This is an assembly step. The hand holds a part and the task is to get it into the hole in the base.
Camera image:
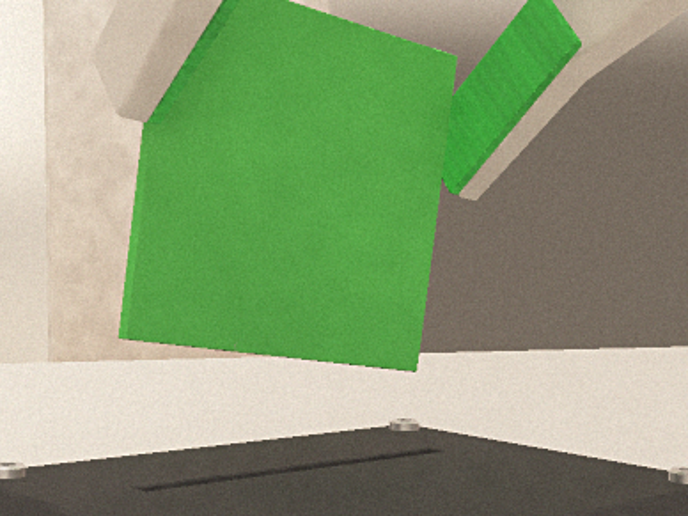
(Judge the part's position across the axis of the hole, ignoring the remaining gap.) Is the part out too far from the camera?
Yes
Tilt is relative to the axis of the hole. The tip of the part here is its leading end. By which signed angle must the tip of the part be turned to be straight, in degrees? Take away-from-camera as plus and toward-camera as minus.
+5°
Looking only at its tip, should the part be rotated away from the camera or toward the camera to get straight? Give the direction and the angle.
Away from the camera, 5°
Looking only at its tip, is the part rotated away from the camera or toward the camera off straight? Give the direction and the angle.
Toward the camera, 5°
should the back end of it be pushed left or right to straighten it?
left
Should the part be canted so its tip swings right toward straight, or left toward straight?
Right
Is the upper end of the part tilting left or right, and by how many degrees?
Right, 6 degrees
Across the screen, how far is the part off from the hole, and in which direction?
3.8 mm to the left
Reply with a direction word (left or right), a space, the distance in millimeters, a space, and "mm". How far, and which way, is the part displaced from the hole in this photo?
left 3.8 mm
